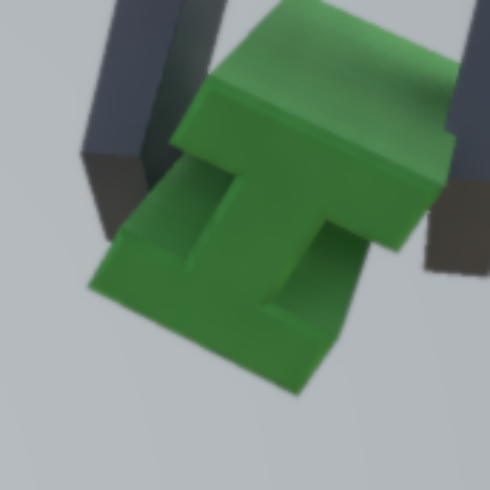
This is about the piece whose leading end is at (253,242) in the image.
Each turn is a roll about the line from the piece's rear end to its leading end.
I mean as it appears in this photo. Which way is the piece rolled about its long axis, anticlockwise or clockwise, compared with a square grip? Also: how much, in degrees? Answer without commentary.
23° clockwise

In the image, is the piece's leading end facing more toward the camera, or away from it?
toward
